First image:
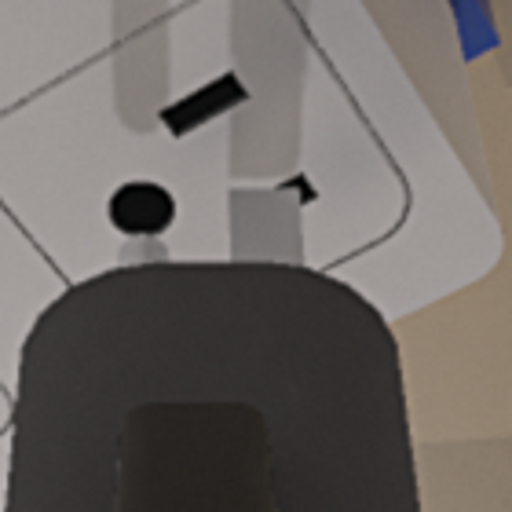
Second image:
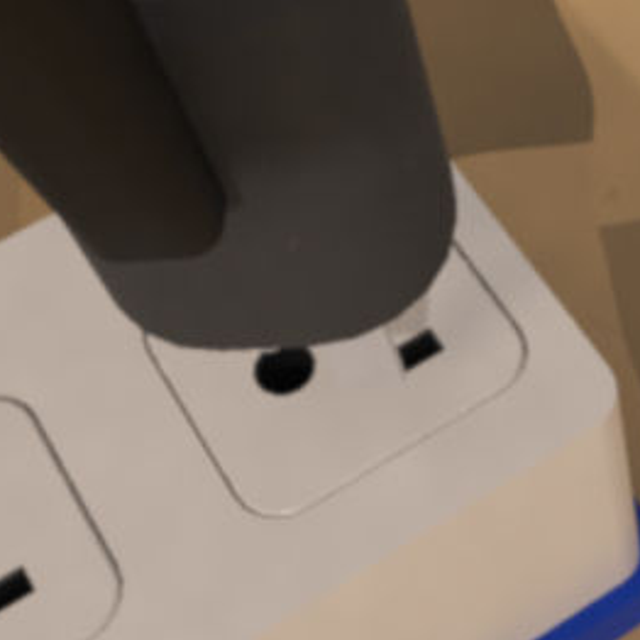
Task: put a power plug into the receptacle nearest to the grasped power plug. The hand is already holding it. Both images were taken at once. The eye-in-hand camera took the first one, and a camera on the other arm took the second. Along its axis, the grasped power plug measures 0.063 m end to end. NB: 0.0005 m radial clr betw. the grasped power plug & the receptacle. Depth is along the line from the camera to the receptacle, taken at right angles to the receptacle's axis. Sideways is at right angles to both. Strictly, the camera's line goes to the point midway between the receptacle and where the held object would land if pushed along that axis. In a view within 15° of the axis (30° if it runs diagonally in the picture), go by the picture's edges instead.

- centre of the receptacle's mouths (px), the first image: (193, 181)
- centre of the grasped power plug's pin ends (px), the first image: (206, 252)
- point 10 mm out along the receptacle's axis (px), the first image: (194, 242)
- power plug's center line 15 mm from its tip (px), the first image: (208, 353)
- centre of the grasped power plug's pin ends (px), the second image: (328, 331)
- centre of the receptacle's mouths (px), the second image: (333, 339)
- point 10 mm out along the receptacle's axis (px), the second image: (312, 290)
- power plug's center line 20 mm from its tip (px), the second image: (280, 222)
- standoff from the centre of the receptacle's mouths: 7 mm
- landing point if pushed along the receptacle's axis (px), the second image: (342, 364)
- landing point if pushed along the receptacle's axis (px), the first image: (206, 208)
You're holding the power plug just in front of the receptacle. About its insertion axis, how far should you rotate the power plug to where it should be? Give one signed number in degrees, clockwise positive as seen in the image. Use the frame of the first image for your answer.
-32°
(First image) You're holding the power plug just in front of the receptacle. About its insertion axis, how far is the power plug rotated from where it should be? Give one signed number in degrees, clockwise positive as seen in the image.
+32°
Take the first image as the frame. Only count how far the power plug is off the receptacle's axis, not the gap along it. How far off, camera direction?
3 mm too far from the camera.
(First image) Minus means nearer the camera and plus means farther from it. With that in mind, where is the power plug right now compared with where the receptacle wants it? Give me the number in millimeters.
+3 mm
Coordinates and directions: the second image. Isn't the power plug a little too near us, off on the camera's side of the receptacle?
Yes
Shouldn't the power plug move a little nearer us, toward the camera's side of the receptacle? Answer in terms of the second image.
No
